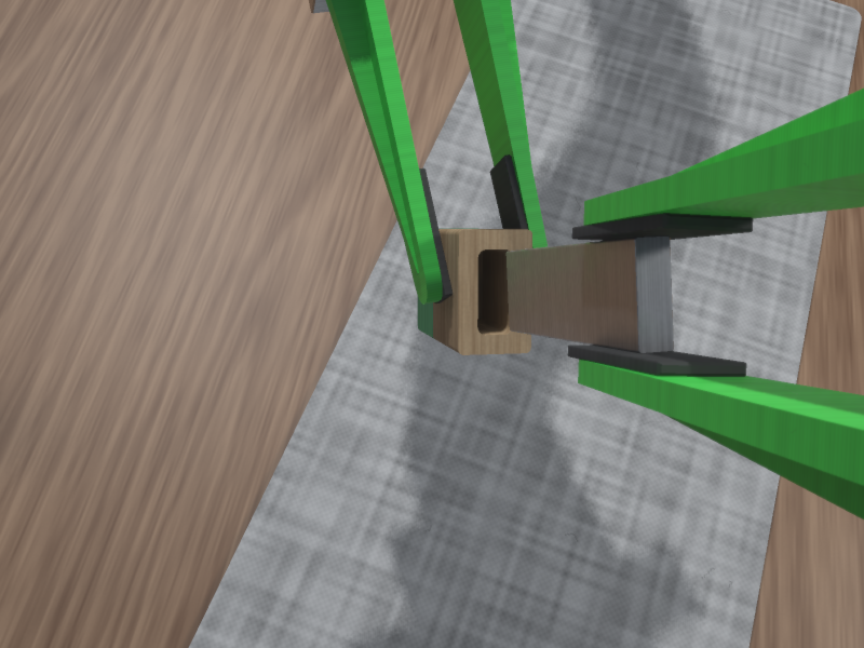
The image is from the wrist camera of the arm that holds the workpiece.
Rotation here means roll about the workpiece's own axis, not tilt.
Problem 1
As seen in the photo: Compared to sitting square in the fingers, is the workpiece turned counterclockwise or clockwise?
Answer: counterclockwise
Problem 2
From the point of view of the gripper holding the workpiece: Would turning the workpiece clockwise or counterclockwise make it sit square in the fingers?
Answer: clockwise
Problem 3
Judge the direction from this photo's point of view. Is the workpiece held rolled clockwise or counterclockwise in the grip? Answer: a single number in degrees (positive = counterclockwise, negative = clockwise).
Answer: 5
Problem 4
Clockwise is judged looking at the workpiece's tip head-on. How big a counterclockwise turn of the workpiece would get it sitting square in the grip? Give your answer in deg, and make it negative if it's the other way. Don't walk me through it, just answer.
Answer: 5
